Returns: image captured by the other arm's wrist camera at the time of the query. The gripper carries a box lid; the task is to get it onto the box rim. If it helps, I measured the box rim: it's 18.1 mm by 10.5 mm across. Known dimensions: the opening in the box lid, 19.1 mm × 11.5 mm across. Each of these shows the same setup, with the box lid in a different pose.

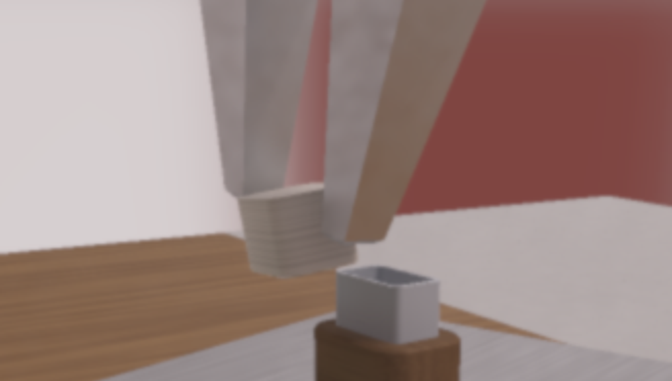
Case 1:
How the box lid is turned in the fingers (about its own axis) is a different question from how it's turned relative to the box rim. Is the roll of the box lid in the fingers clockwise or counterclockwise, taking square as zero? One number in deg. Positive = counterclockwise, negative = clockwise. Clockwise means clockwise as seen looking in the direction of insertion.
-13.9

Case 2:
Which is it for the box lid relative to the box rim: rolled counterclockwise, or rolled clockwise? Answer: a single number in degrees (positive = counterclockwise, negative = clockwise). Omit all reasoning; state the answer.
-15.3

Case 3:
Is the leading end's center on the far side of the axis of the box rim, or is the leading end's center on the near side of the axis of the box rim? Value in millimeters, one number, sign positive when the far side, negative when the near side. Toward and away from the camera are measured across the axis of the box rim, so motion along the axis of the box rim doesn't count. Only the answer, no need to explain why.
-9
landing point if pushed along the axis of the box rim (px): x=304, y=286
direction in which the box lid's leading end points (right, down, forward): [0.16, 0.94, 0.31]

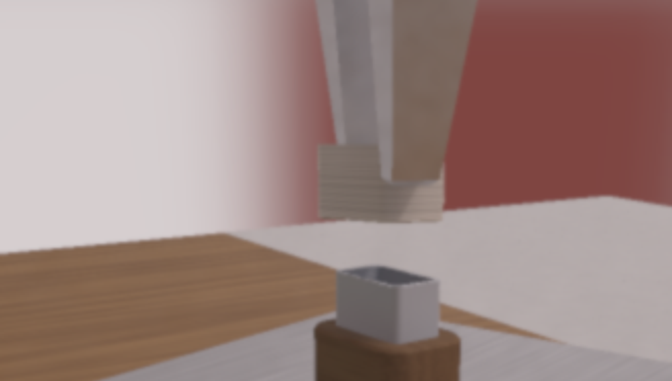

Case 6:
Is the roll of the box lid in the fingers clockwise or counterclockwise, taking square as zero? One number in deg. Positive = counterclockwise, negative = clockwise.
24.1

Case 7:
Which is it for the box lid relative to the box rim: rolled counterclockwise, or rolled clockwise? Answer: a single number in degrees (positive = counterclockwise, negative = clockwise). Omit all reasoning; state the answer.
1.1

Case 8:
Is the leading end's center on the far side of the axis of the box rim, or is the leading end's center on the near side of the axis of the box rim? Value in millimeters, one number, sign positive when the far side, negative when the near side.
1
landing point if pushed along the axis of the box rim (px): x=379, y=274
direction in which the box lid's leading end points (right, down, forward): [-0.01, 0.96, 0.27]

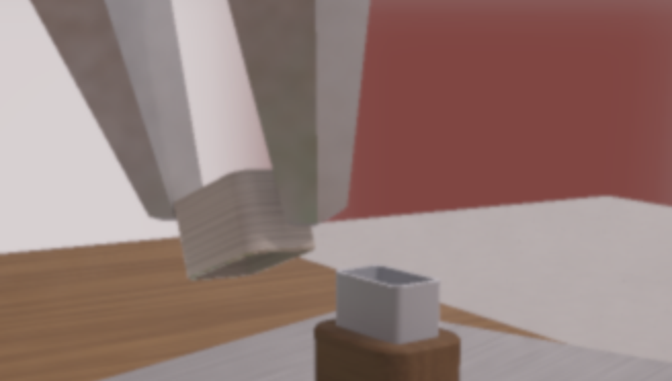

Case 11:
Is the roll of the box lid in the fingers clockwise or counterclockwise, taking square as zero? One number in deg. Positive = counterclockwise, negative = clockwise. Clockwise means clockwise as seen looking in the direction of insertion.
-15.8

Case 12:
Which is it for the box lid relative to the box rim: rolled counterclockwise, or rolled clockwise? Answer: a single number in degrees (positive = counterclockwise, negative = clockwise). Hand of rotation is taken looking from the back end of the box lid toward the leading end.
3.0

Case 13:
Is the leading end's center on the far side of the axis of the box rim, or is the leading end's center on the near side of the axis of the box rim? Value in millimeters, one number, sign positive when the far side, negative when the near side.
-16
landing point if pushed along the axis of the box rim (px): x=252, y=295
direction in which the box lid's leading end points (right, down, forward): [0.18, 0.98, 0.05]

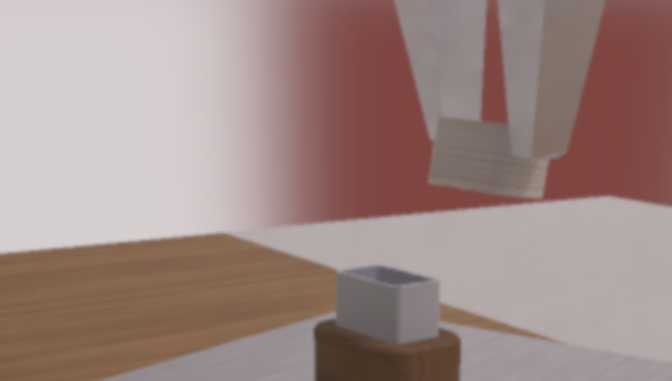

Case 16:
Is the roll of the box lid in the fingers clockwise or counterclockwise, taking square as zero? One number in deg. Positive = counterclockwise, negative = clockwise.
9.2

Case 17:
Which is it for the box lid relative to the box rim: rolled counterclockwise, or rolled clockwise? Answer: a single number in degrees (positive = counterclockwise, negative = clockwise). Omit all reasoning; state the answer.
-0.1

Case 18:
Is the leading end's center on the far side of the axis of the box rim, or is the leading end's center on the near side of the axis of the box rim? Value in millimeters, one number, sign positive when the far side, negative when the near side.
26
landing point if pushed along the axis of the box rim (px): x=481, y=250
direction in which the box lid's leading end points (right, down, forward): [-0.13, 0.95, 0.28]
